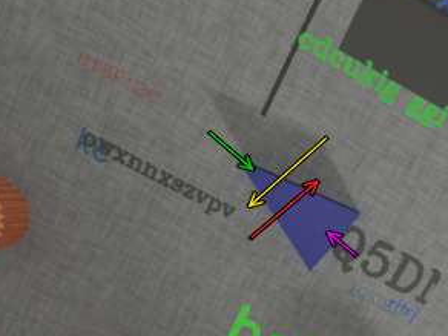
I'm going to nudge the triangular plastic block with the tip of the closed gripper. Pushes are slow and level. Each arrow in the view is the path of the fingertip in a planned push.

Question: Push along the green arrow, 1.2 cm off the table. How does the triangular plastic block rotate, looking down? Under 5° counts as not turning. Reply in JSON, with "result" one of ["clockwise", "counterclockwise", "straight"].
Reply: {"result": "straight"}
